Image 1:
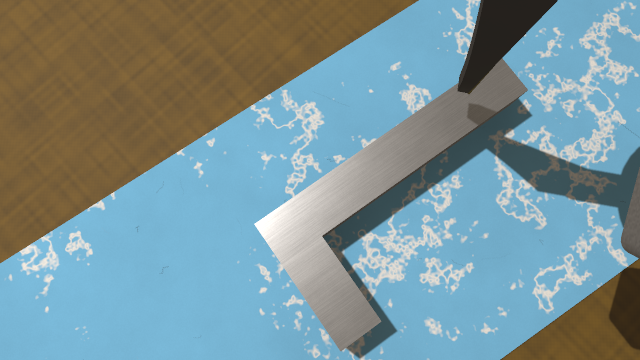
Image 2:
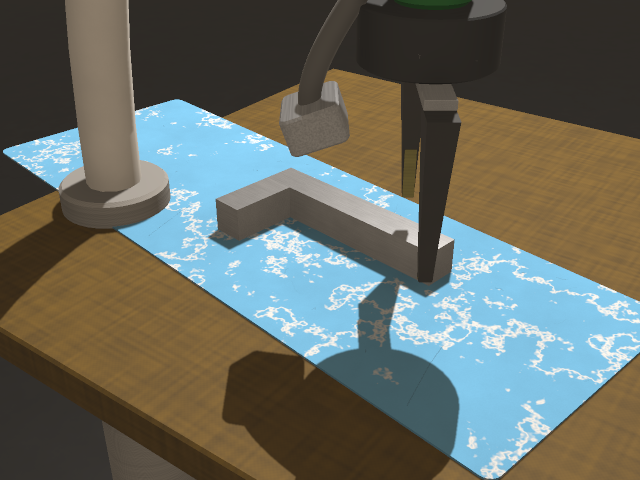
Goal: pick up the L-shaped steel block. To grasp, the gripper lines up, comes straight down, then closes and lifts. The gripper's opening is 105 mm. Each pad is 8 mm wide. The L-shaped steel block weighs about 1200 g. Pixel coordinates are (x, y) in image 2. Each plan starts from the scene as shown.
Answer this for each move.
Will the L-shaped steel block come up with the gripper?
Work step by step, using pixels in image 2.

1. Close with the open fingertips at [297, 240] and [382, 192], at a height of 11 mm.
Way in: clear.
The fingers overlap it by 16 mm from their tips.
Width at the pads: 26 mm
Once gripped, the pads press on it head-on.
Weight: about 1200 g
Center of mass: [329, 218], 9 mm horizontally from the middle of where it's gripped
The pads can hold that.
Answer: Yes

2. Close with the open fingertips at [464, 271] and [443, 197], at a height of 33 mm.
Way in: clear.
Between the pads: nothing. They close 6 mm short of it.
Answer: No

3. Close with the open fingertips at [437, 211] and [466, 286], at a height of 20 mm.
Way in: clear.
The fingers overlap it by 8 mm from their tips.
They meet a corner or a slope.
That's too steep for friction to hold.
Answer: No
